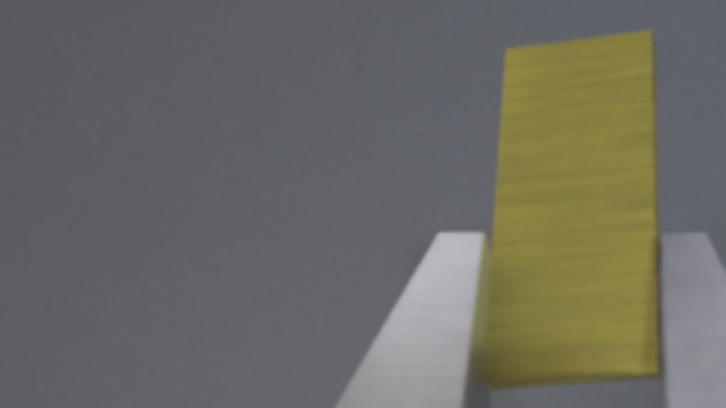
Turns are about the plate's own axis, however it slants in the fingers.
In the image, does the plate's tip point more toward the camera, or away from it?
Away
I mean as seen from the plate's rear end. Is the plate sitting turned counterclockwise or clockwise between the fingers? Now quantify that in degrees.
Counterclockwise, 12°
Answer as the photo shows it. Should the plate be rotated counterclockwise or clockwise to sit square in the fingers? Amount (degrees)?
Clockwise, 12°
